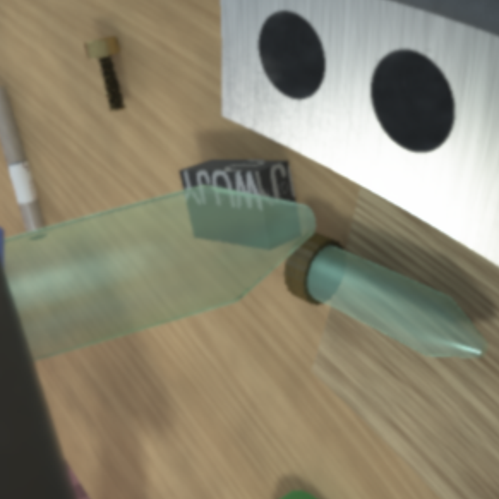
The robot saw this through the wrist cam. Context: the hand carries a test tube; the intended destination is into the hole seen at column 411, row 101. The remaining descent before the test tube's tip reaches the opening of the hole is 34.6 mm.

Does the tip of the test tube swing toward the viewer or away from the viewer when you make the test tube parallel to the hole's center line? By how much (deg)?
15 deg away
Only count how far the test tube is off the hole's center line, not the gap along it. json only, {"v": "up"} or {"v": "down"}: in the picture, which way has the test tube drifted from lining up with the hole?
{"v": "down"}
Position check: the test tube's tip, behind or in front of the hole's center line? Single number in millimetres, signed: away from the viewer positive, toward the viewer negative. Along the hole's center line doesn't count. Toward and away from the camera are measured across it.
+4
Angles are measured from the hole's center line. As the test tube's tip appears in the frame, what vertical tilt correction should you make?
Tip tilted up
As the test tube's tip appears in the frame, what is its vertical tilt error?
Tip tilted down
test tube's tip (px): (308, 219)
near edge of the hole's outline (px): (450, 85)
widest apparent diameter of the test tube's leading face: 29 px
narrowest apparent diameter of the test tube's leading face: 13 px
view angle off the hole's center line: 34 deg
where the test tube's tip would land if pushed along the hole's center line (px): (421, 170)
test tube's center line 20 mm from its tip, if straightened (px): (215, 259)
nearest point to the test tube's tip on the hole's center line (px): (293, 138)
